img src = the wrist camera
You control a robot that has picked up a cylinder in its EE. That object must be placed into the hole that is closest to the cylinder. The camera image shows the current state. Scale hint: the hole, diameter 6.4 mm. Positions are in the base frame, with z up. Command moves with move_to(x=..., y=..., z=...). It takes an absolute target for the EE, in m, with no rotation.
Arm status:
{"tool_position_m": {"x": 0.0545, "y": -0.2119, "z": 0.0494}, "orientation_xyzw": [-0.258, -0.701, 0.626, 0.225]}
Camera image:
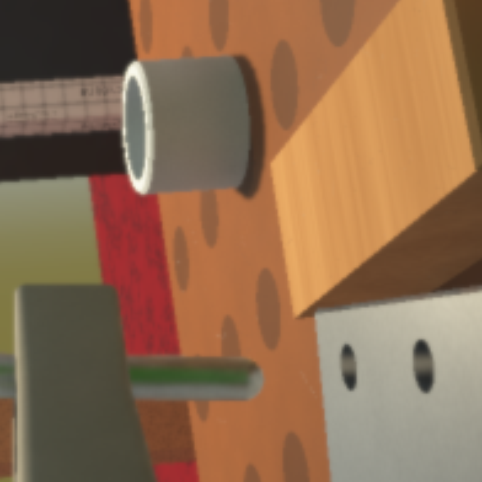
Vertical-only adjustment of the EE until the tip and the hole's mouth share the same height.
move_to(x=0.0545, y=-0.2119, z=0.0302)

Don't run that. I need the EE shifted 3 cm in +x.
move_to(x=0.0845, y=-0.2119, z=0.0494)

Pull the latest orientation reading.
[-0.258, -0.701, 0.626, 0.225]
